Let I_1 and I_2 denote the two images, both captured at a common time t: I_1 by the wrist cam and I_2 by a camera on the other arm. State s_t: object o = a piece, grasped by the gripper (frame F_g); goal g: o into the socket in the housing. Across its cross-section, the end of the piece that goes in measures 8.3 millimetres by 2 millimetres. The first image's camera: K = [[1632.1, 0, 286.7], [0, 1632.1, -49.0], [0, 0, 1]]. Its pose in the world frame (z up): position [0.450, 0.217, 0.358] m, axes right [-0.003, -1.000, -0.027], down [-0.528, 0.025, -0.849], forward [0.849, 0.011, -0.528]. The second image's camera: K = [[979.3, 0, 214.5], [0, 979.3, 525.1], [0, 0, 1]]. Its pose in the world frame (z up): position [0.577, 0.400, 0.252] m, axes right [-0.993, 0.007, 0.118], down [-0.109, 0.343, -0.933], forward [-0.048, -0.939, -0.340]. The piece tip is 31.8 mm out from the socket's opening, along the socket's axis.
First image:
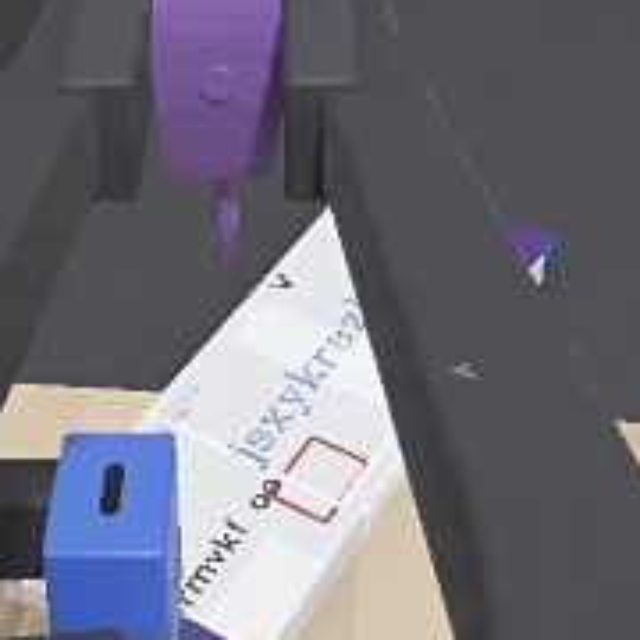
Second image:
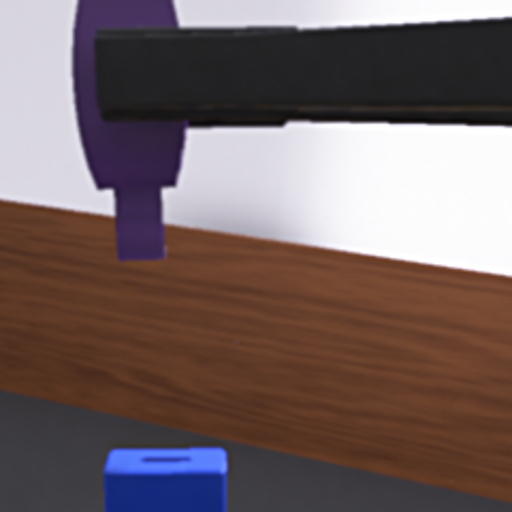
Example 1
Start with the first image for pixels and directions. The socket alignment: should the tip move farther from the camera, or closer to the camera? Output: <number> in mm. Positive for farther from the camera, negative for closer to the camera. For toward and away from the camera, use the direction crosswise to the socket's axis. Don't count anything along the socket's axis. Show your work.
The first image: tip at [226, 240], socket at [112, 488]
The second image: tip at [141, 259], socket at [166, 459]
Let g be the gap along the axis, d the offset away from the first image's camera, and s the offset to the right in the first image
s ≈ 14.3 mm
In the first image it looks 24.8 mm out along the axis: 0.74 g + 0.67 d - 0.03 s = 24.8
In the second image it looks -3.3 mm across the axis (right is positive): -1.0 d - 0.05 s = -3.3
Solving: g = 31.8 mm, d = 2.6 mm
Final answer: -2.6
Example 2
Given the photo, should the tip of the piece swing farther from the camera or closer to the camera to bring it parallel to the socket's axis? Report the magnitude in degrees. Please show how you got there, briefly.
Tip at [226, 240]
20 mm back along its center line: [222, 79]
If it were straight, that would be at [221, 81]
The difference has a component of 2.0 px farther from the camera
At about 4.62 px/mm, that's 2.0 / 4.62 = 0.4 mm
Its back end leans asin(0.4 / 20) = 1° that way, so its tip points closer to the camera
Final answer: 1 degree farther
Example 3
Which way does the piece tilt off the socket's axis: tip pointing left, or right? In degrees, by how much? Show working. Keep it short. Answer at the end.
Tip at [226, 240]
20 mm back along its center line: [222, 79]
If it were straight, that would be at [221, 81]
The difference has a component of 1.0 px right
At about 9.46 px/mm, that's 1.0 / 9.46 = 0.1 mm
Its back end leans asin(0.1 / 20) = 0° that way
Final answer: 0 degrees
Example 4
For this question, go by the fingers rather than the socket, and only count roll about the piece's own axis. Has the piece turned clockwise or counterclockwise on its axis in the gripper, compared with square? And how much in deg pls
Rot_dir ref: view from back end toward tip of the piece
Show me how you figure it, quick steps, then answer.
Across its tip, its midline runs from [217, 240] to [234, 240]
Square in the fingers, that would run from [217, 240] to [234, 240]
So it's rolled about 0°
Final answer: 0 degrees
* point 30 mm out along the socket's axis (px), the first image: [97, 275]
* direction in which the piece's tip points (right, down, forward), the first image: [0.01, 0.92, 0.40]
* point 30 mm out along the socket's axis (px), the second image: [161, 277]
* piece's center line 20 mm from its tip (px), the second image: [134, 135]
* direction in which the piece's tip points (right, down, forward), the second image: [0.03, 0.95, 0.32]
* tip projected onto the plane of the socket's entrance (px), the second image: [147, 439]
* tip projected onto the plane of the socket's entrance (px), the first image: [232, 464]
